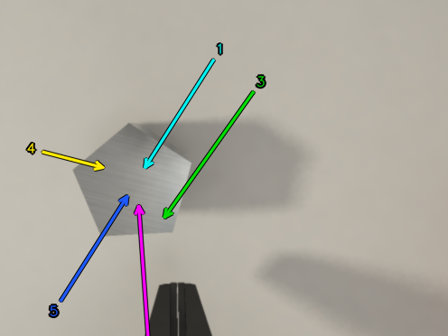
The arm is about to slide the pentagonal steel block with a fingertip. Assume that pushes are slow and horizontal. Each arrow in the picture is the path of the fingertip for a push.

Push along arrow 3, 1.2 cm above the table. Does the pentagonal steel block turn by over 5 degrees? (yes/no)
yes

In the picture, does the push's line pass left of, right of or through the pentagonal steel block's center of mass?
Right of it

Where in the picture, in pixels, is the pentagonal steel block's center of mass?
(138, 178)

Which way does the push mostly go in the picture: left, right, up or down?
down

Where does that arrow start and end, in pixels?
From (253, 92) to (164, 217)
